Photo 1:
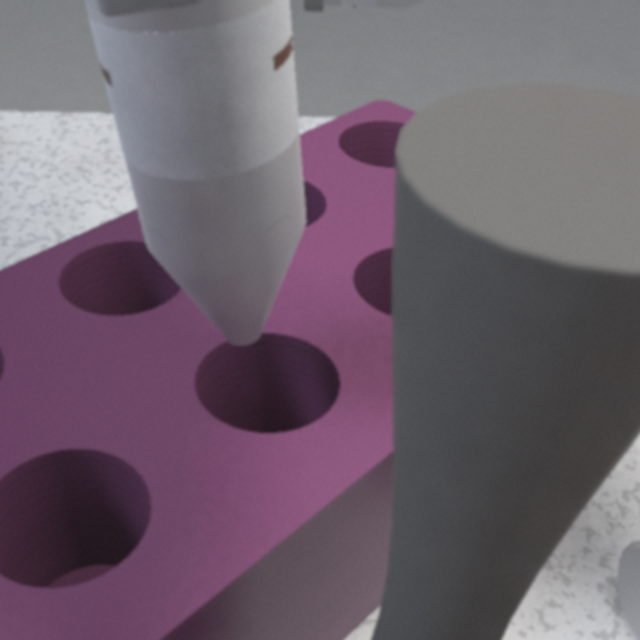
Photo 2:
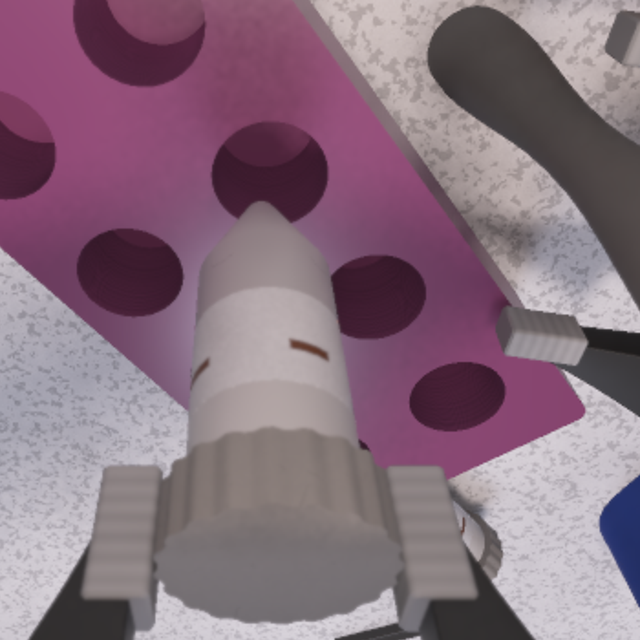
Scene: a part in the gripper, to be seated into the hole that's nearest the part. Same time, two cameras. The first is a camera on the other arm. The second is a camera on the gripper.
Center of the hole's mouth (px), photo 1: x=267, y=379
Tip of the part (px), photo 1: x=243, y=333
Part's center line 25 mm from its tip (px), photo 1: x=222, y=206
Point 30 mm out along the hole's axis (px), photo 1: x=270, y=234
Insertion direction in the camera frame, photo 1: [-0.01, 0.72, 0.69]
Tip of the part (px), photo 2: x=260, y=213
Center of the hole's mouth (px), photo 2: x=269, y=176
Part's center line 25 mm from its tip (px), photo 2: x=264, y=293
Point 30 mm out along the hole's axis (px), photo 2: x=274, y=249
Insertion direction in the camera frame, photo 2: [0.01, -0.51, 0.86]
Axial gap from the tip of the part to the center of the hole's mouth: 9.2 mm
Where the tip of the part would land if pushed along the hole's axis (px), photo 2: x=260, y=193
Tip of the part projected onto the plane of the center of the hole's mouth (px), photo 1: x=243, y=373
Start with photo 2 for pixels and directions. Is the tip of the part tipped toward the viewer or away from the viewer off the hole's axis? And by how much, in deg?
7° toward
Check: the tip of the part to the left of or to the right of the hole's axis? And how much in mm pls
2.3 mm left
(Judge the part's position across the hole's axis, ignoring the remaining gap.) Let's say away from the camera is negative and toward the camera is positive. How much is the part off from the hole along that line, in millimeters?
-3.9 mm
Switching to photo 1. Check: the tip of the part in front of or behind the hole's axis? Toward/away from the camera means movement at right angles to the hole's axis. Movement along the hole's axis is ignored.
Behind
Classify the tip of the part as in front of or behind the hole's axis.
Behind
